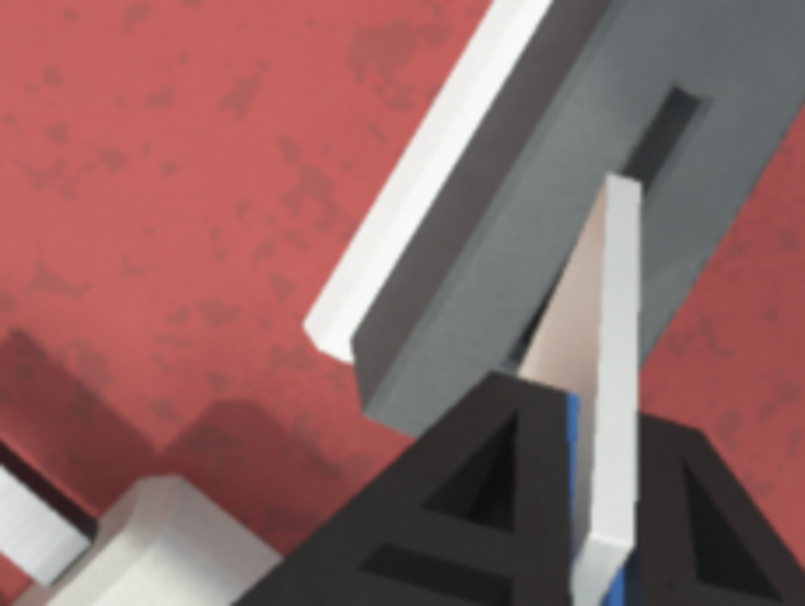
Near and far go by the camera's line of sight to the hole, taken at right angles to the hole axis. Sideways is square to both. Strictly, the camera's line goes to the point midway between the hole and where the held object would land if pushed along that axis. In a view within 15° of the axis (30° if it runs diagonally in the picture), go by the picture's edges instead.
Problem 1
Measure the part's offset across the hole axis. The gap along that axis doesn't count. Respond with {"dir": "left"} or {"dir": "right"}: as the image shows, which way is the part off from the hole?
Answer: {"dir": "left"}

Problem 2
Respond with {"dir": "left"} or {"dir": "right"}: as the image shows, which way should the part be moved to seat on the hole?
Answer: {"dir": "right"}

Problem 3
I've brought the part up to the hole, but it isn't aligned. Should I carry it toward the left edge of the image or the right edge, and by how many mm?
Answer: The right edge, 5.5 mm

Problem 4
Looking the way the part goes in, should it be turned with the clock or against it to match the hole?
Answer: With it

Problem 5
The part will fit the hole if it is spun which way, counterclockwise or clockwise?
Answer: clockwise

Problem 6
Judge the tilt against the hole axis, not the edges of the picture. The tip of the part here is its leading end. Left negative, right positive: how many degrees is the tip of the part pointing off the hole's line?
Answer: 18°

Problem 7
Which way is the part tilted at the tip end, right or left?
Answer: Right

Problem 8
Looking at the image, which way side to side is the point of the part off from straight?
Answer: Right

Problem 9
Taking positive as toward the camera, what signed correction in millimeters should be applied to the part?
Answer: -2.7 mm

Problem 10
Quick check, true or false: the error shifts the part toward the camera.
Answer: True

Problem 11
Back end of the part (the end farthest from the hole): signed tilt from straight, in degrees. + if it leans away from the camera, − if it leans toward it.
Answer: 6°
